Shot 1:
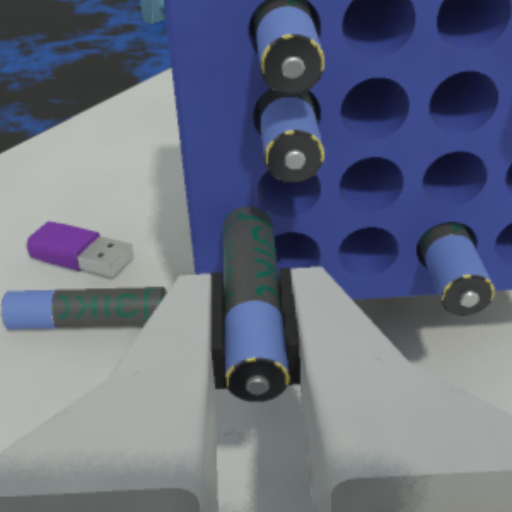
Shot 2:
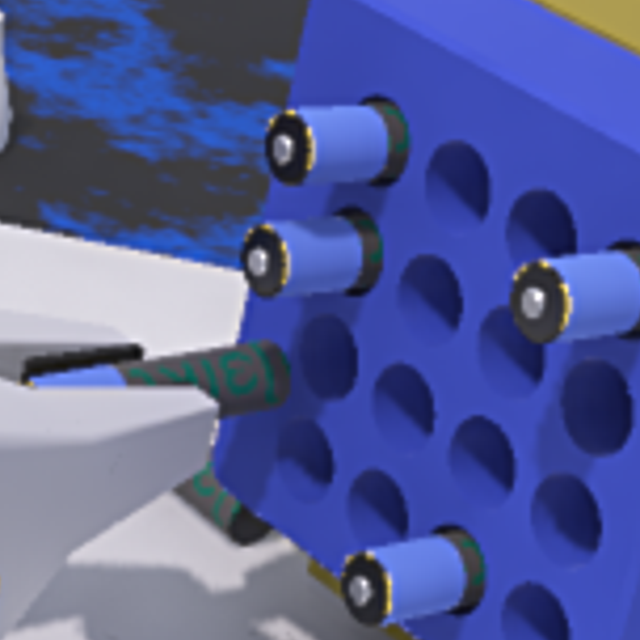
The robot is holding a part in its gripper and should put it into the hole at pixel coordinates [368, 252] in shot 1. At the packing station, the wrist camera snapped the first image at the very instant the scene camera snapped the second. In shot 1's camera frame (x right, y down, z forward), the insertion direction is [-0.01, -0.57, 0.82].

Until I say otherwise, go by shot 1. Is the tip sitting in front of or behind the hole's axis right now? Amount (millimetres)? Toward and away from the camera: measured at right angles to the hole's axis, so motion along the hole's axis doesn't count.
in front, 13.8 mm
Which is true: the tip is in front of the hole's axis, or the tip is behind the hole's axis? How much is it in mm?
in front, 13.8 mm
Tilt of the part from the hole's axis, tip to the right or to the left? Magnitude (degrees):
0°
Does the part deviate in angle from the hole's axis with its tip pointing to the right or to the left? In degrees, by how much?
0°
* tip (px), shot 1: [247, 226]
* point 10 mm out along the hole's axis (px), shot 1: [376, 280]
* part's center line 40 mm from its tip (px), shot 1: [256, 364]
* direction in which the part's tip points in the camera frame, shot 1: [-0.01, -0.59, 0.81]
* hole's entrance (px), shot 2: [377, 513]
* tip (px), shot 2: [270, 373]
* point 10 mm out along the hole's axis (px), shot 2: [325, 523]
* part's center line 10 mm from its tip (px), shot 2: [218, 383]
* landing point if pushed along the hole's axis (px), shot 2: [281, 372]
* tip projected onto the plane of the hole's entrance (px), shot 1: [247, 220]
